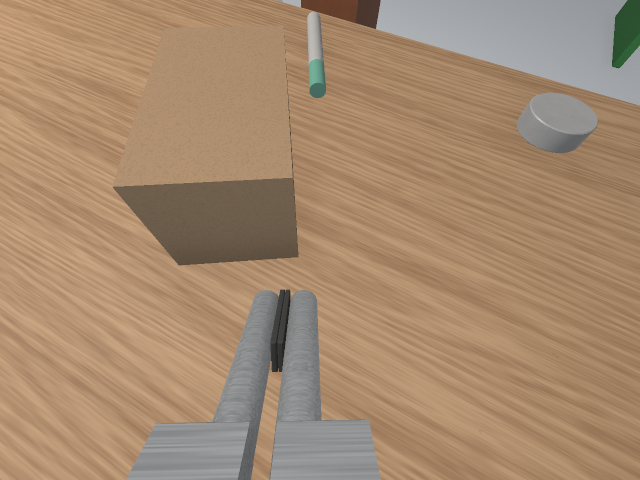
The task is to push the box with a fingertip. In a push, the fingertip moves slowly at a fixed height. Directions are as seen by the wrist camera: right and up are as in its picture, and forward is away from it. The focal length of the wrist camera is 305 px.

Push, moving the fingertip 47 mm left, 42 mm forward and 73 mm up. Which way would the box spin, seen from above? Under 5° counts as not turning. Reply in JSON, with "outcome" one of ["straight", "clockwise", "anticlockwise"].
{"outcome": "clockwise"}

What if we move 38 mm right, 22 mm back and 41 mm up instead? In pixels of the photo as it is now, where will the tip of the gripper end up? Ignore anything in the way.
(381, 204)
